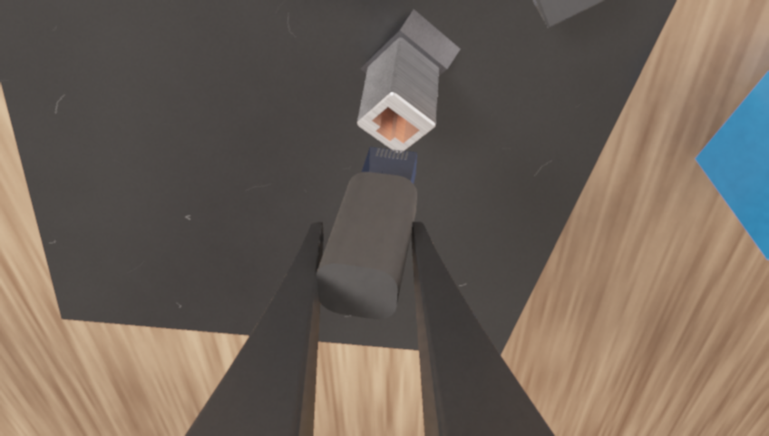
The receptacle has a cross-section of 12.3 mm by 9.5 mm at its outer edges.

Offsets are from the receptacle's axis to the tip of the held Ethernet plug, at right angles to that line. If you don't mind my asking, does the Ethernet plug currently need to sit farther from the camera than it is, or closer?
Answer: farther

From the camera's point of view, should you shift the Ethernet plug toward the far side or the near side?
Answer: The far side

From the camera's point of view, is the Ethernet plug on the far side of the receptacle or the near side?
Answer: The near side

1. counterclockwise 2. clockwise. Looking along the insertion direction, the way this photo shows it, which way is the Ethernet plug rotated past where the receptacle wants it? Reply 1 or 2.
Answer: 1

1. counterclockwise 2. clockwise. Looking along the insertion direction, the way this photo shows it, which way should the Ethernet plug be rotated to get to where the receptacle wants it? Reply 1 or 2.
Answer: 2

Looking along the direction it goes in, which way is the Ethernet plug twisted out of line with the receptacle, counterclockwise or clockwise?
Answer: It's twisted 40° counterclockwise out of line.

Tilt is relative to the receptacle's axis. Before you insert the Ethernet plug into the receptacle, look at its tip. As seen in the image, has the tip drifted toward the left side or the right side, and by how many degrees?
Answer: The right side, 5 degrees

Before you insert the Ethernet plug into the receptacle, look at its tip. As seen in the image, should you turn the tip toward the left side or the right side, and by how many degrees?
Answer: The left side, 5 degrees

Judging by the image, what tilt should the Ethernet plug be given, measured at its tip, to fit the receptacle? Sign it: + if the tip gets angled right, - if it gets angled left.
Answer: -5°

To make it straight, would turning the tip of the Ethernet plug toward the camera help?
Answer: Yes

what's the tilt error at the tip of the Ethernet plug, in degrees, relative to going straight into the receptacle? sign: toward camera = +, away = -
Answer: -9°
